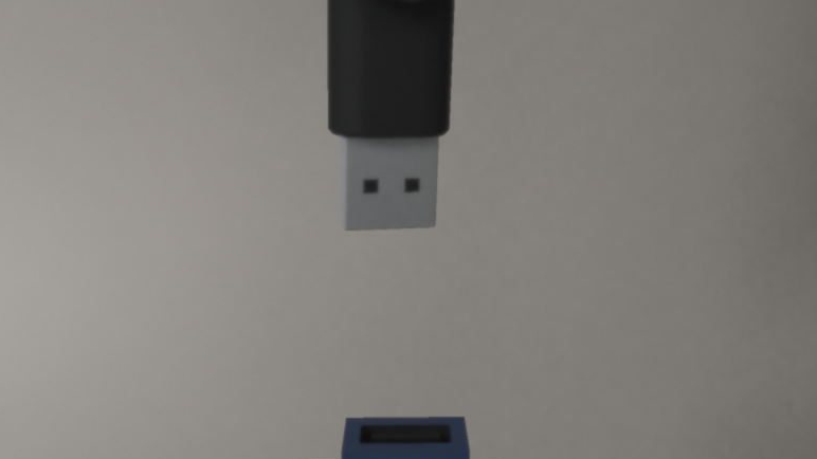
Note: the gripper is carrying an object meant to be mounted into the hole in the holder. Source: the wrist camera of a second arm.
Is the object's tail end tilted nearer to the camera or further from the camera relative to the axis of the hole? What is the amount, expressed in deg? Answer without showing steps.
0.7 degrees nearer
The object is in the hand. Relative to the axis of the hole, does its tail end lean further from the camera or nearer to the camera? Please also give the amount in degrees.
0.7 degrees nearer
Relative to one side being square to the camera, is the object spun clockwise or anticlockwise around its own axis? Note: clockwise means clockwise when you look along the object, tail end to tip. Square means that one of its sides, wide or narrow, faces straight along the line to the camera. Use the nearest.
Anticlockwise
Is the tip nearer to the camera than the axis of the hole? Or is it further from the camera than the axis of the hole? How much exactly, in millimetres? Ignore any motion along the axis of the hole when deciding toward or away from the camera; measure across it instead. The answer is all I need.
0.1 mm further
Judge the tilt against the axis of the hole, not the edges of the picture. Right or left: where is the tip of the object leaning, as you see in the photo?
left
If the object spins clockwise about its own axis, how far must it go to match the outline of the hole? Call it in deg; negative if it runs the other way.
+13.4
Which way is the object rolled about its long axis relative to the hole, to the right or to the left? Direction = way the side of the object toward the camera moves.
Right
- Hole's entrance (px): (405, 433)
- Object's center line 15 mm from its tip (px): (389, 108)
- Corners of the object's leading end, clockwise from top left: (338, 222), (427, 219), (436, 227), (343, 231)
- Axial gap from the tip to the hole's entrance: 30.1 mm
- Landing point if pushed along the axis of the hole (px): (389, 433)
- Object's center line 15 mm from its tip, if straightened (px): (385, 108)
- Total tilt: 2.0 degrees
